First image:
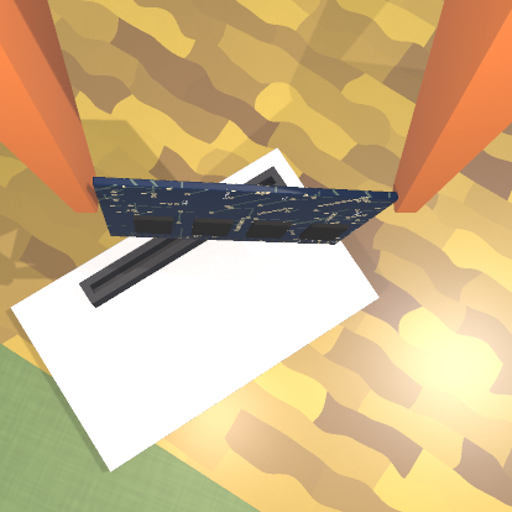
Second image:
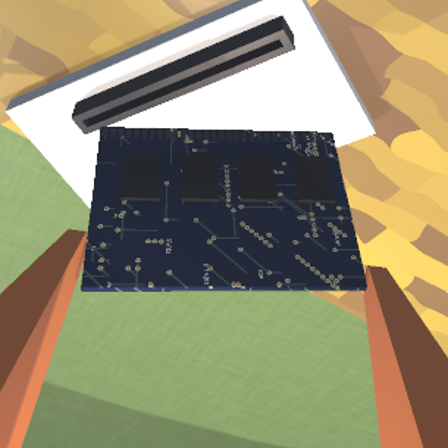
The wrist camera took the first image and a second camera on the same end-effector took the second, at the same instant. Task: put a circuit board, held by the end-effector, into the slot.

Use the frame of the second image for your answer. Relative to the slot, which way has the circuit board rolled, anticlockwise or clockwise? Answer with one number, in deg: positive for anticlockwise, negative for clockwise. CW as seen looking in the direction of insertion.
-33
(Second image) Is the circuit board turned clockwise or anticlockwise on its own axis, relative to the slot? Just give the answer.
clockwise
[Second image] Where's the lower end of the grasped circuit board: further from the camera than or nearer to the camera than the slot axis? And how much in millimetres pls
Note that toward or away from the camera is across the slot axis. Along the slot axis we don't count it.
4 mm further
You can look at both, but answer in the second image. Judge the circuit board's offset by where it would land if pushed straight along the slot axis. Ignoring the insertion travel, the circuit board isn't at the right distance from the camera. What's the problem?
It's too far from the camera.
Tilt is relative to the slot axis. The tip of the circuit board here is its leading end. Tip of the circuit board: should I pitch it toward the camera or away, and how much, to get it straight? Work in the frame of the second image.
Away, 4°
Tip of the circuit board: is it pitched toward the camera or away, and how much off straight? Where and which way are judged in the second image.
Toward, 4°
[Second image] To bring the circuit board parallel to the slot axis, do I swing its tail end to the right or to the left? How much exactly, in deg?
5 deg left
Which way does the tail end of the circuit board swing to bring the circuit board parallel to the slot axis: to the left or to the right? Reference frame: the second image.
left
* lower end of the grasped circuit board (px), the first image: (225, 237)
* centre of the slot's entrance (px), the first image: (184, 233)
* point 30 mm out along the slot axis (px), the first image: (178, 198)
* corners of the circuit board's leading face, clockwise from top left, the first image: (114, 230), (331, 239), (331, 244), (114, 236)
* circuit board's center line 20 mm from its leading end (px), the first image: (234, 220)
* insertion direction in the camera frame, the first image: [-0.05, 0.15, 0.99]
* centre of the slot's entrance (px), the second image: (179, 85)
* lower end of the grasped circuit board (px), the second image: (218, 130)
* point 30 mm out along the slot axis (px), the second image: (167, 162)
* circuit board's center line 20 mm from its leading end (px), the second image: (221, 190)
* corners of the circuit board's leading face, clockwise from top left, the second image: (104, 126), (328, 131), (327, 135), (104, 130)
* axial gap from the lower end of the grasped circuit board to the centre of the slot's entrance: 12 mm
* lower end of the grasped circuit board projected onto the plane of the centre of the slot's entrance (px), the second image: (220, 102)
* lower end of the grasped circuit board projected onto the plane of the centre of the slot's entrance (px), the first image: (224, 249)
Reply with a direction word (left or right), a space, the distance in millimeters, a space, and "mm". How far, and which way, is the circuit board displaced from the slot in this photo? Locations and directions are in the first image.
right 11 mm
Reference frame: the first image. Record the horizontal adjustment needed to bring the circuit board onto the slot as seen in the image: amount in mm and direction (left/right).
11 mm left
